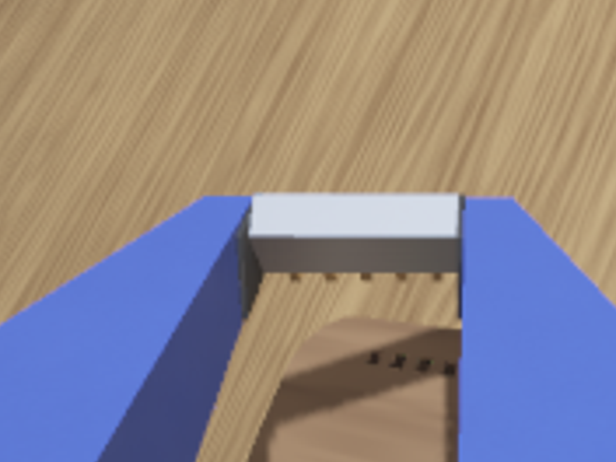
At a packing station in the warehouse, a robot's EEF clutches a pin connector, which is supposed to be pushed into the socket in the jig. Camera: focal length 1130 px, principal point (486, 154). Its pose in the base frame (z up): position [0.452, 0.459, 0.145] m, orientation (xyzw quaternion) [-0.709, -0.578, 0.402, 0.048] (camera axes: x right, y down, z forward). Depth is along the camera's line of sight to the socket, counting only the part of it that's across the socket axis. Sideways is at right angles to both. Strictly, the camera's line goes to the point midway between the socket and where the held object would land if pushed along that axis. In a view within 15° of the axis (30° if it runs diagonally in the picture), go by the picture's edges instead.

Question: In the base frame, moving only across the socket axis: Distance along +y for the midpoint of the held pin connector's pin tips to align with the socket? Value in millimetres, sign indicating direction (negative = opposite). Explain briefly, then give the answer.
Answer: Move toward the bottom of the picture ≈ 5.4 mm, along [0.71, -0.70, 0.00]
Move to the far side ≈ -2.3 mm, along [-0.70, -0.71, 0.00]
y: 5.4 × -0.7 + -2.3 × -0.71 = -2.1 mm
Answer: -2.1
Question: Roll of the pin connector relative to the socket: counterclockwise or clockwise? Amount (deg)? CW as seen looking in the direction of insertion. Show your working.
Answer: Across its leading end, its midline runs from (291, 276) to (443, 277)
Matched to the socket, that would run from (297, 252) to (438, 301)
So it's rolled about 20° counterclockwise
Answer: counterclockwise, 20°
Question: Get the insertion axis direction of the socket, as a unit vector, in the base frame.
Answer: [0.00, 0.00, -1.00]
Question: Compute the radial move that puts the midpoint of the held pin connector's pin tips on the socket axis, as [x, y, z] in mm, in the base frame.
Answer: [5.4, -2.1, 0.0]
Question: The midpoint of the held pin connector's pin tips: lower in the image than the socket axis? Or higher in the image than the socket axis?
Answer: higher
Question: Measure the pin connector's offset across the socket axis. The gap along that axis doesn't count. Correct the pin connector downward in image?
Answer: Yes
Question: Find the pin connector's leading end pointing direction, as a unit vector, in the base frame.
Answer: [-0.19, -0.52, -0.84]
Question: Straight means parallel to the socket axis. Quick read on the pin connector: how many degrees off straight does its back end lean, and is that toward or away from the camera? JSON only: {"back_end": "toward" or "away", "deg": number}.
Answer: {"back_end": "toward", "deg": 31}
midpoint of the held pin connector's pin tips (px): (367, 276)
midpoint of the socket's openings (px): (422, 365)
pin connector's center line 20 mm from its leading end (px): (355, 218)
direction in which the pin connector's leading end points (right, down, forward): [-0.02, 0.47, 0.88]
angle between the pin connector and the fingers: 48°
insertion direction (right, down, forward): [0.51, 0.53, 0.67]
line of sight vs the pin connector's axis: 22°
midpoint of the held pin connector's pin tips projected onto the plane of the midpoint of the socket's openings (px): (435, 330)
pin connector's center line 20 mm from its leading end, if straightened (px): (278, 207)
